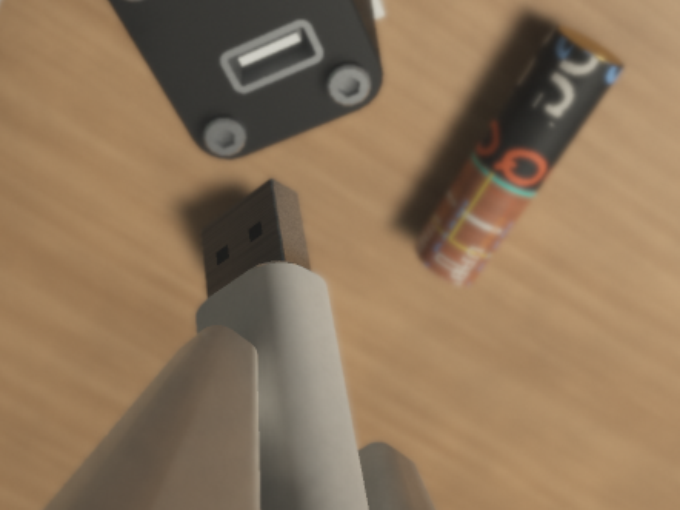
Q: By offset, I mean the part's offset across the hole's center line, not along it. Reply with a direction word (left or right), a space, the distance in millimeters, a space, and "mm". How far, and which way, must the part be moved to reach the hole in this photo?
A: right 1.6 mm

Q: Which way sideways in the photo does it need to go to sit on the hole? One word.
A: right

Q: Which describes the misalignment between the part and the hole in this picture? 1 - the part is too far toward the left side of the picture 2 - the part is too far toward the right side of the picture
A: 1

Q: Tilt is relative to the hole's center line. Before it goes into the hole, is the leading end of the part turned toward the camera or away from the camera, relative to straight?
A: toward

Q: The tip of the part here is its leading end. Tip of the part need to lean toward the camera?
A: No

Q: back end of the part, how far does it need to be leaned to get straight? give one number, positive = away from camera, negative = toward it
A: -17°

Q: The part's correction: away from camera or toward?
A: Toward the camera.

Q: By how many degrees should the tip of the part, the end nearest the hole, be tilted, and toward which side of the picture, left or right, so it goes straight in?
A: 10° to the right

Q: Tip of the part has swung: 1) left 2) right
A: 1

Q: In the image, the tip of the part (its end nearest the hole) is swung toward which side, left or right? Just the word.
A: left

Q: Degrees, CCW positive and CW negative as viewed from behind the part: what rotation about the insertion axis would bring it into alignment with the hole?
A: -20°

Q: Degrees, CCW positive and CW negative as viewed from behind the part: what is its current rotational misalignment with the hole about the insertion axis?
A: 20°

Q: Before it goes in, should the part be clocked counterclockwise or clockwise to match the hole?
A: clockwise
